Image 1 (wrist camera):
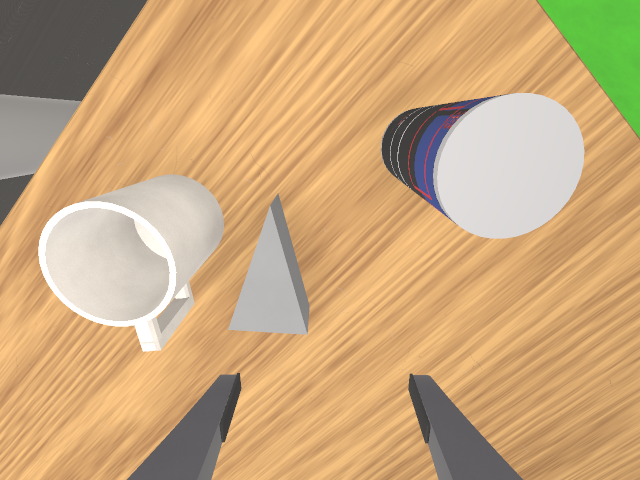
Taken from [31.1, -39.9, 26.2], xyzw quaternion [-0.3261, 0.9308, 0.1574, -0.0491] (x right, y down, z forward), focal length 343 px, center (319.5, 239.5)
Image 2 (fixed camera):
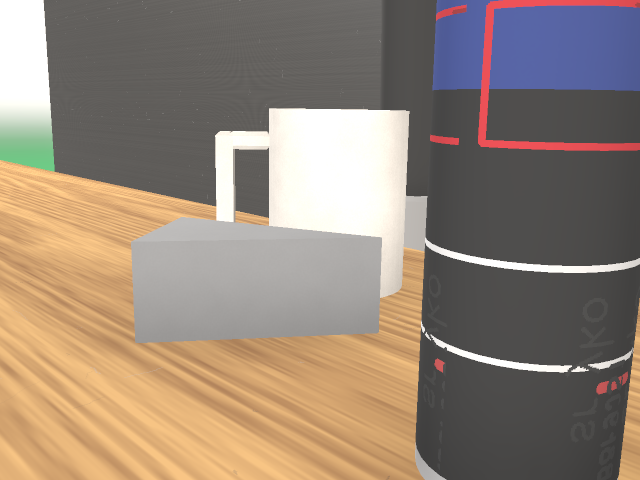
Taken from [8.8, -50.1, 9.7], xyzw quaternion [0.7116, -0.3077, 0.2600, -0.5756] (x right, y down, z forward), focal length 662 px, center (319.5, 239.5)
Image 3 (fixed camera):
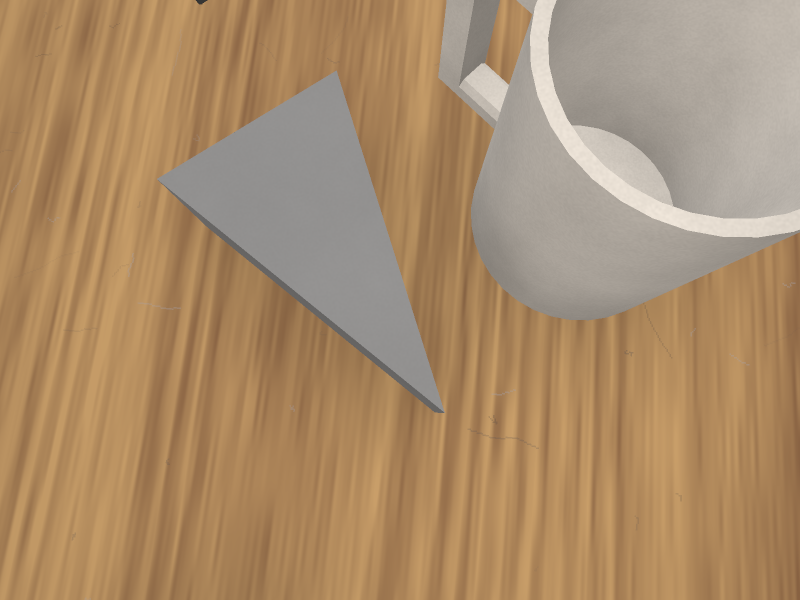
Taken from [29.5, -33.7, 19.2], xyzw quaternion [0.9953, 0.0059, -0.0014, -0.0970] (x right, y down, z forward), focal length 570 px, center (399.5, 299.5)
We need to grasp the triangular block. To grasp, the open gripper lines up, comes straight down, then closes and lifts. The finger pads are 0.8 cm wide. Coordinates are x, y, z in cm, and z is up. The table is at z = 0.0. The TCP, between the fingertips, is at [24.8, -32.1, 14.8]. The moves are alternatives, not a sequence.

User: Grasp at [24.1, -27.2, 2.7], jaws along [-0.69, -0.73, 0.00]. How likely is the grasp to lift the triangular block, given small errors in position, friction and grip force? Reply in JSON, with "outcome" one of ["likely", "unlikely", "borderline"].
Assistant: {"outcome": "unlikely"}

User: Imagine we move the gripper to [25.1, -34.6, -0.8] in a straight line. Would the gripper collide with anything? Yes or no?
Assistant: Yes

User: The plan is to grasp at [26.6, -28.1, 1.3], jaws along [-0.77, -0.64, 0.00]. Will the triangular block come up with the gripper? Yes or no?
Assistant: Yes

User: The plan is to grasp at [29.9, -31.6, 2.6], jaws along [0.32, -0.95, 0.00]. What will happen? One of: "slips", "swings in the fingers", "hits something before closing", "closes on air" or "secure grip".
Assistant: hits something before closing

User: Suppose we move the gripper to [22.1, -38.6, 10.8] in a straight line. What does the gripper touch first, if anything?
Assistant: Nothing

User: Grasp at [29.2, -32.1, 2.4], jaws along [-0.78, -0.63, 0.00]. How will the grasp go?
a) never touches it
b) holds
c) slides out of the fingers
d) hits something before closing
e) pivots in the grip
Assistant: d

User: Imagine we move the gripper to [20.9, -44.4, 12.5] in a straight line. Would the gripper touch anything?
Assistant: Yes

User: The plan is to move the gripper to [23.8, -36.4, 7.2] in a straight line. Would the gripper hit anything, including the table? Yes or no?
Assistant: No
